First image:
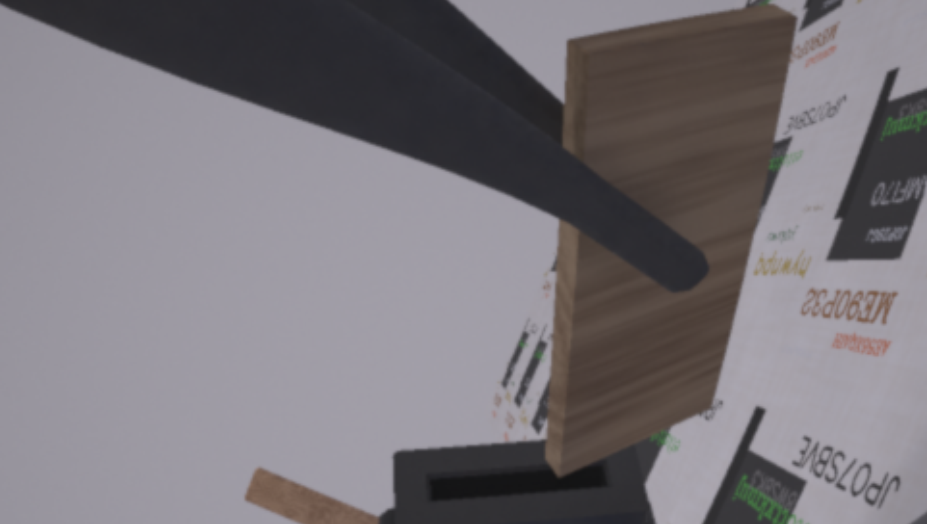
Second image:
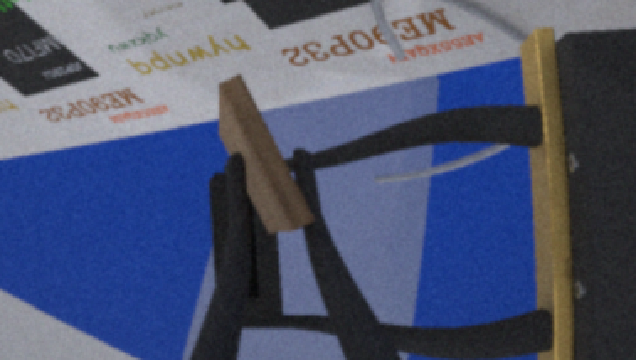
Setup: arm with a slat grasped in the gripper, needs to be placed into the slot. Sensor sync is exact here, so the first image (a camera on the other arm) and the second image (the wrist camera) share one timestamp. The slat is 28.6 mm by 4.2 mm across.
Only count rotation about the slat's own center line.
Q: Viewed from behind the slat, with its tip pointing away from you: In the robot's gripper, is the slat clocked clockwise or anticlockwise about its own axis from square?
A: Anticlockwise
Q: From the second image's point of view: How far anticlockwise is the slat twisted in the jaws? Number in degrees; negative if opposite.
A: +23
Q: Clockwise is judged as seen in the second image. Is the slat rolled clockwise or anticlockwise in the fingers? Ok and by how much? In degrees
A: 23° anticlockwise
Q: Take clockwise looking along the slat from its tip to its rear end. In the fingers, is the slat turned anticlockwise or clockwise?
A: Clockwise
